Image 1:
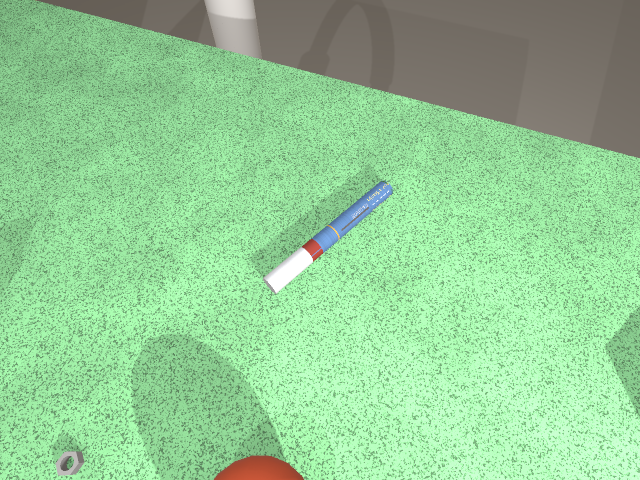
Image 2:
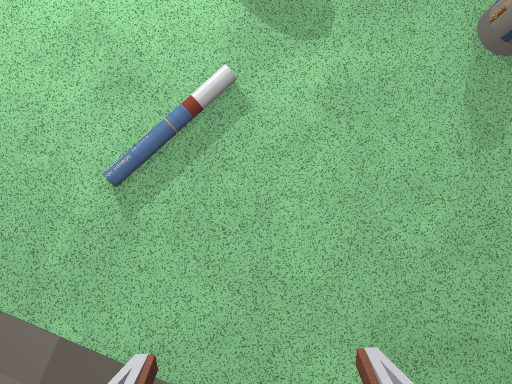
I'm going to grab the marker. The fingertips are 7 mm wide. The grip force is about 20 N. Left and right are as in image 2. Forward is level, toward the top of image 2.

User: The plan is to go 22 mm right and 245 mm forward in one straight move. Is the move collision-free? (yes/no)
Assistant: yes
